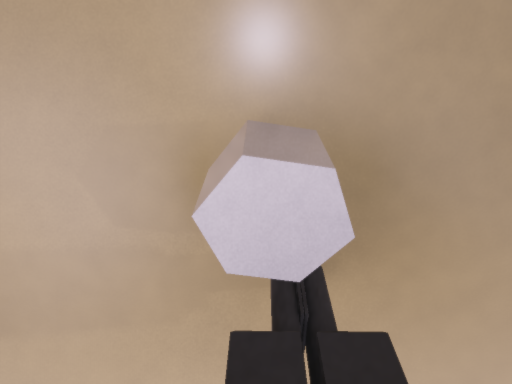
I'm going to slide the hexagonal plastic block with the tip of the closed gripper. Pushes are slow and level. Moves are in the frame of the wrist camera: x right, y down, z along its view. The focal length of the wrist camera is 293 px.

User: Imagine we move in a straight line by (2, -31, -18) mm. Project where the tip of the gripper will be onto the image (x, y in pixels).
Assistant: (309, 189)

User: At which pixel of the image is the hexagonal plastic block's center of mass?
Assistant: (273, 199)

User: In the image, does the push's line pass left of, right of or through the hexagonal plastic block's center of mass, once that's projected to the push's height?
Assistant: Right of it

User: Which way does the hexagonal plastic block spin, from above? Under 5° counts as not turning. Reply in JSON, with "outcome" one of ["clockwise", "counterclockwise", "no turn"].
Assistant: {"outcome": "counterclockwise"}
